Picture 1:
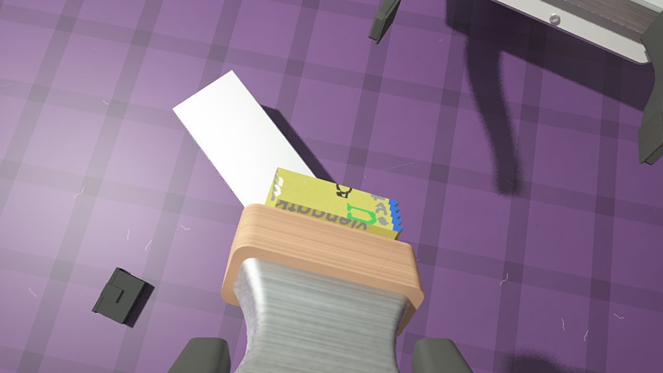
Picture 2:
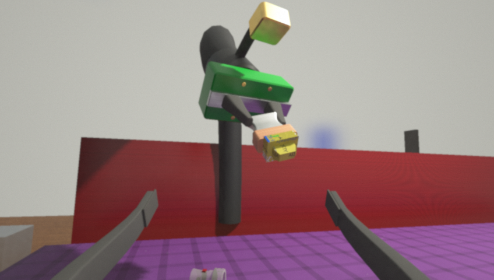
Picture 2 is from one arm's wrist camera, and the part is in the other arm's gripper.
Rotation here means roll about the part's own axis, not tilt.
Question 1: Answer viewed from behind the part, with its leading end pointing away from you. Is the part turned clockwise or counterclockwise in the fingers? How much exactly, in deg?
clockwise, 19°
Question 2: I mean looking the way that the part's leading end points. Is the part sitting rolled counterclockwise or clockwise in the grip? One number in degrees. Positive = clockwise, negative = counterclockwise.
+19
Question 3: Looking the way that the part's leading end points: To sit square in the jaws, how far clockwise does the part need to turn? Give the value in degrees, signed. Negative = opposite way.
-19
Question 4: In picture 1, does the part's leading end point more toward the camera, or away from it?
away
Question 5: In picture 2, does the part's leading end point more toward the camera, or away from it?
toward
